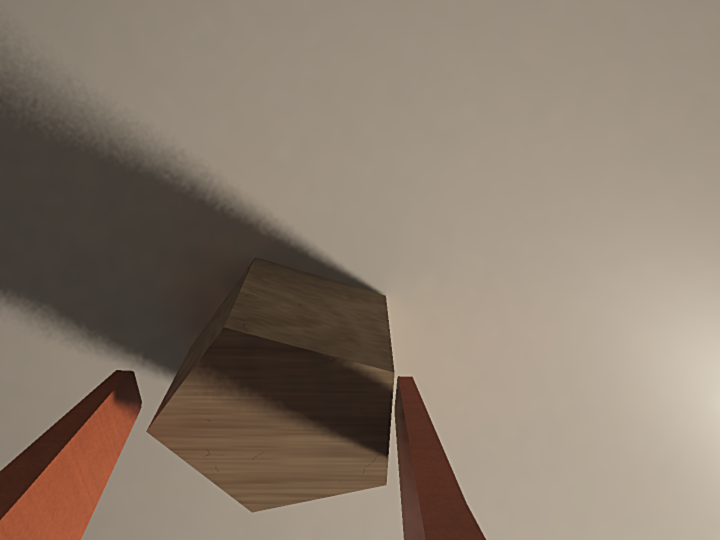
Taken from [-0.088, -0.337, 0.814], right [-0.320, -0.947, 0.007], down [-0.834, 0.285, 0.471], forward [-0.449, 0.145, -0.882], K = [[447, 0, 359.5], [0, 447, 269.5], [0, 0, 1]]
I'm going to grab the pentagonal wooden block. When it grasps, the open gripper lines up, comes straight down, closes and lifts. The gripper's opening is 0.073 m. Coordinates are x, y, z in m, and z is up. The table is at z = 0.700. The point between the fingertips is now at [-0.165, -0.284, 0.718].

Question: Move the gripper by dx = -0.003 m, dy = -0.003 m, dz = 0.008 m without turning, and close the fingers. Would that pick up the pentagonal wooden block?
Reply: Yes.

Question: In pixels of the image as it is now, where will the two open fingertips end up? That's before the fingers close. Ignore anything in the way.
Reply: [140, 412] and [410, 418]

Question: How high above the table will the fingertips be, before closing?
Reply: 0.026 m

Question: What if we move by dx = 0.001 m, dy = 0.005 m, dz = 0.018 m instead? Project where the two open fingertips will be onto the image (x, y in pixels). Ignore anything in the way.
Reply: [85, 441] and [380, 447]
